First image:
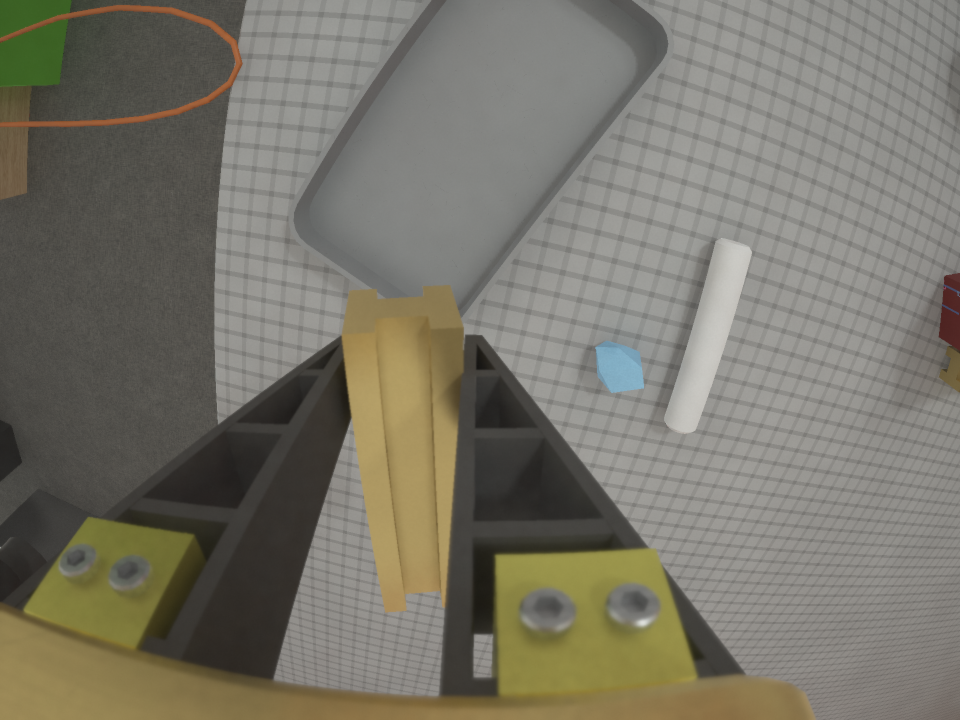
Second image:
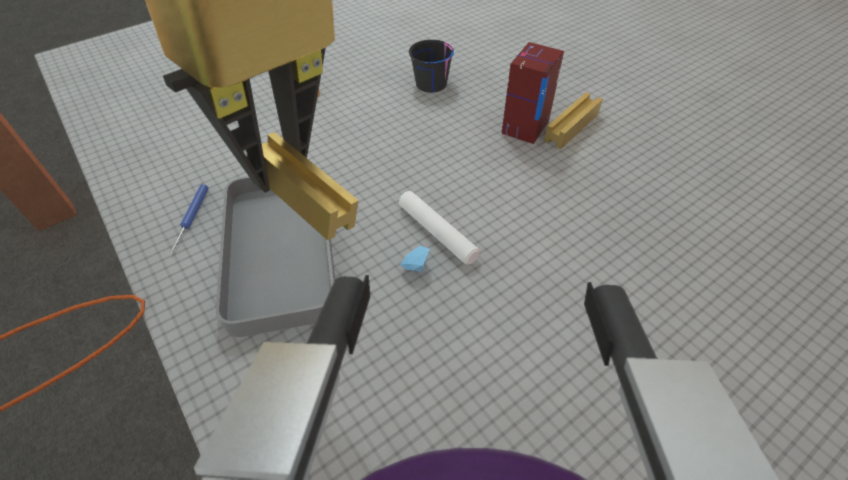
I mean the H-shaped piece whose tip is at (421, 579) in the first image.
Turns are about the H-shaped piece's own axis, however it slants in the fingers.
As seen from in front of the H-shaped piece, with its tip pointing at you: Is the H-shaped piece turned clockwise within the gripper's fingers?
yes
